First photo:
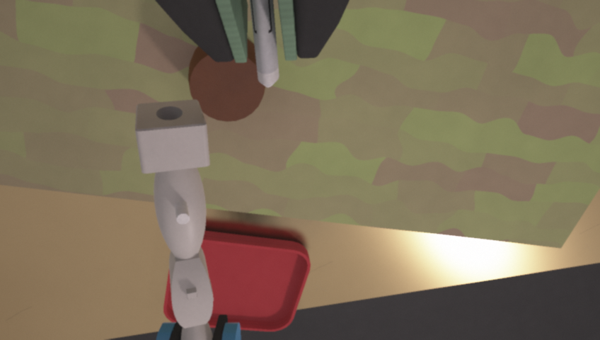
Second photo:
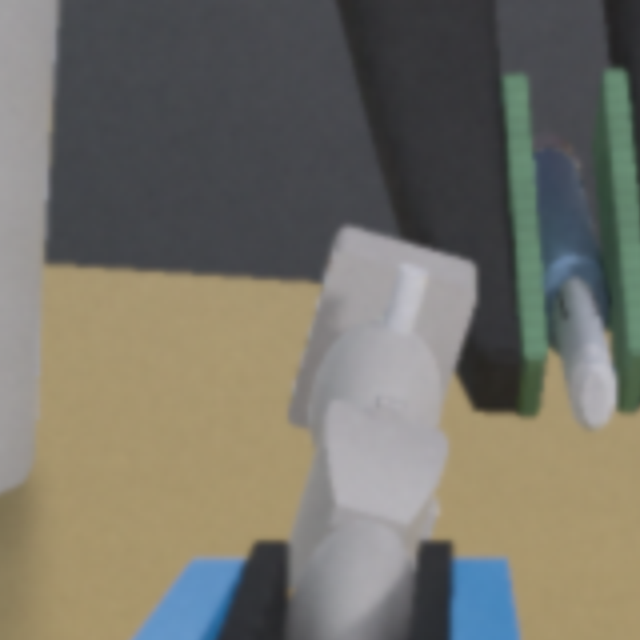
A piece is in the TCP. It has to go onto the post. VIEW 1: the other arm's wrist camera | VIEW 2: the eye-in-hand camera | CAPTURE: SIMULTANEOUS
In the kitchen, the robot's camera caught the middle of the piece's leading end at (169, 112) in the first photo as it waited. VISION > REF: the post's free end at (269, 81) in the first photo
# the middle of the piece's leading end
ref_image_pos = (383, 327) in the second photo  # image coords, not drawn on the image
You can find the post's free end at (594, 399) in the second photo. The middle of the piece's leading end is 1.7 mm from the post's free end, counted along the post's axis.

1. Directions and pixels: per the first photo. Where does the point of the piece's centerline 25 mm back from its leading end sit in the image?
(182, 222)
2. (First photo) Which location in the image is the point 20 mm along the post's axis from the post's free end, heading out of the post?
(276, 161)
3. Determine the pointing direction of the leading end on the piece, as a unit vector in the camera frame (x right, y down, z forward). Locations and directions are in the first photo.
[0.01, -0.90, -0.44]
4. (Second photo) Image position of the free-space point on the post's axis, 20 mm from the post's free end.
(619, 511)
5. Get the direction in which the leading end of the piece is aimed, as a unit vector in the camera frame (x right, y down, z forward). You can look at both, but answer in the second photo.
[0.00, -0.34, 0.94]
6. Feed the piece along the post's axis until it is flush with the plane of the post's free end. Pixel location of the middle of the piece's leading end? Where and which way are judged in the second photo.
(383, 319)
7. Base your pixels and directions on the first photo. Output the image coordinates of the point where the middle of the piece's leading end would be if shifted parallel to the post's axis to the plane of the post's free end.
(167, 104)
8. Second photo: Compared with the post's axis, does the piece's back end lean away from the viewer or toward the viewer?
Toward
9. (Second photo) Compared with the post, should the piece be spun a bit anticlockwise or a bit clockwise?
anticlockwise
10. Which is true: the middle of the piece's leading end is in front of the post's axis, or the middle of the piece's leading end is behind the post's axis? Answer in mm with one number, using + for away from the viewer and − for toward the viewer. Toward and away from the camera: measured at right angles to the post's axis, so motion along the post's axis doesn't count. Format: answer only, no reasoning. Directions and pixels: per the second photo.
-11
